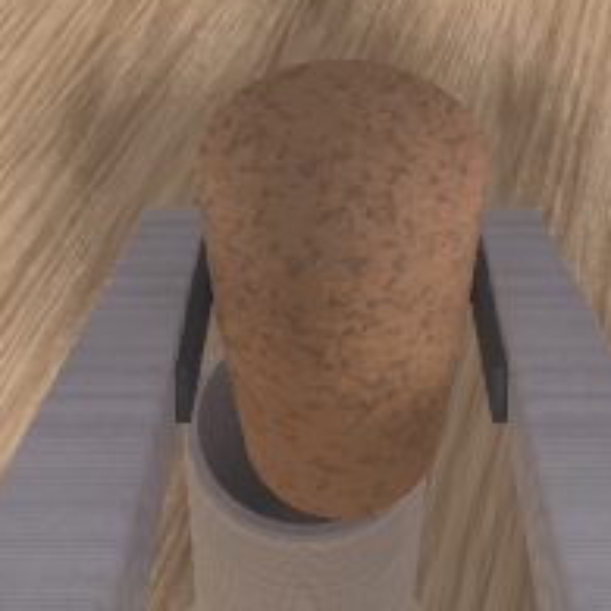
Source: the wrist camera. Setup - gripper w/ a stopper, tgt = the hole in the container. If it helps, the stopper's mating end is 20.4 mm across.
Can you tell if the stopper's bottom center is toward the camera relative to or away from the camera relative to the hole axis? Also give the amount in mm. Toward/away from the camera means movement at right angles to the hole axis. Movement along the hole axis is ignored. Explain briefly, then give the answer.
Bottom at (341, 420), hole at (307, 415)
Gap along the axis ≈ 6.6 mm
Pushed straight in, it lands at (339, 463)
Its miss has a component of 48.0 px toward the camera
Scale that way ≈ 10.06 px/mm
Offset = 48.0 / 10.06 = 4.8 mm
Answer: Toward, 4.8 mm
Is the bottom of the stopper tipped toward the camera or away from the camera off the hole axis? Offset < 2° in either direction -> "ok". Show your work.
Bottom at (341, 420)
30 mm back along its center line: (341, 185)
If it were straight, that would be at (350, 183)
The difference has a component of 2.2 px toward the camera
At about 10.07 px/mm, that's 2.2 / 10.07 = 0.2 mm
Its top leans asin(0.2 / 30) = 0° that way
Answer: ok
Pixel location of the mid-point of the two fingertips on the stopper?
(341, 222)
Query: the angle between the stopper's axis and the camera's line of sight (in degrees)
32°
